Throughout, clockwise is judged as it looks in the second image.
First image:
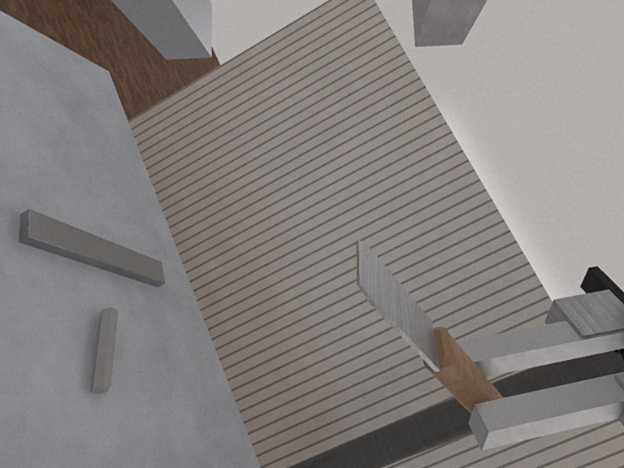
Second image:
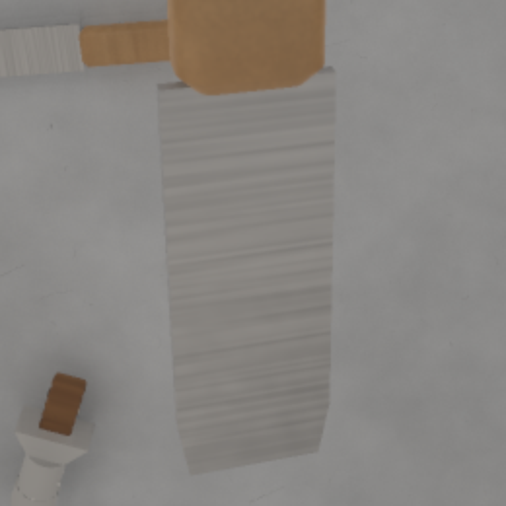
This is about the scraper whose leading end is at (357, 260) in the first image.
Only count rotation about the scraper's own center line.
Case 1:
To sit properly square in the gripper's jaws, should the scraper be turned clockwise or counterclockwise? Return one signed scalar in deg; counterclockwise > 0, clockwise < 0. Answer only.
-15

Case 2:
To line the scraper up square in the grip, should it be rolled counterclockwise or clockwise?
Clockwise
